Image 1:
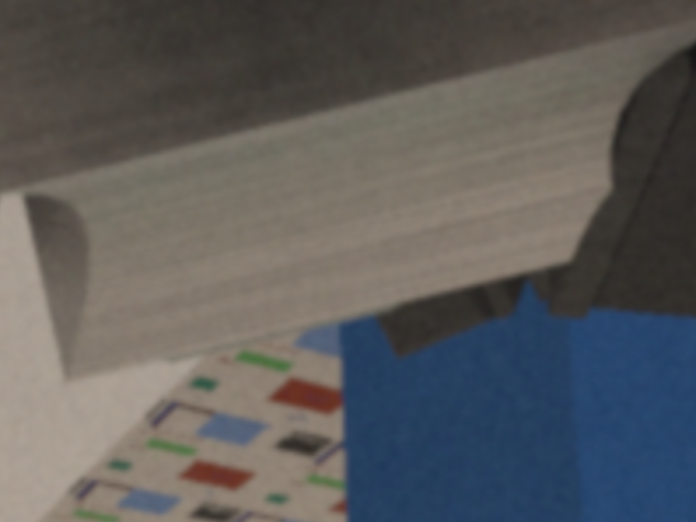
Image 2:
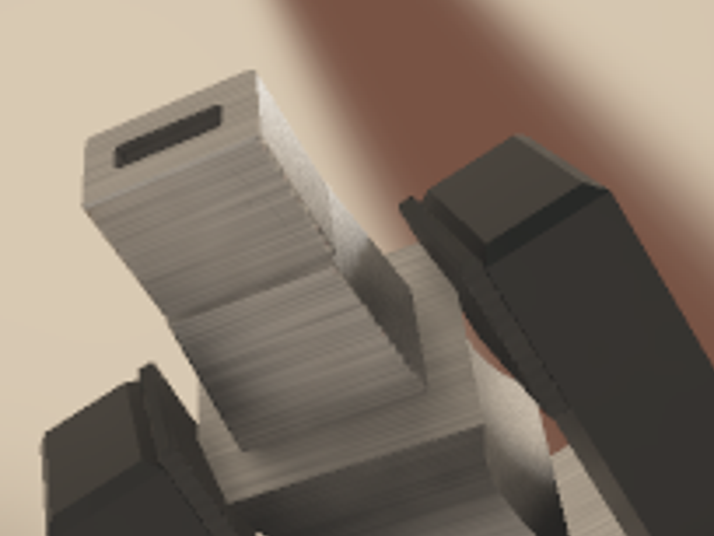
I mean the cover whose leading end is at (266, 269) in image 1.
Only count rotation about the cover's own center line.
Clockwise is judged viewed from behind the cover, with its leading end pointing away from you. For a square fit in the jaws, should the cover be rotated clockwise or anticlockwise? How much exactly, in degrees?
18° clockwise

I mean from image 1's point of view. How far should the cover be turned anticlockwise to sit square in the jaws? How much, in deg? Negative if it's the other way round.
-18

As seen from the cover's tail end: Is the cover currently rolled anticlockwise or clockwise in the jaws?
Anticlockwise

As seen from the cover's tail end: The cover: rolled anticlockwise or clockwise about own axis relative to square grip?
Anticlockwise
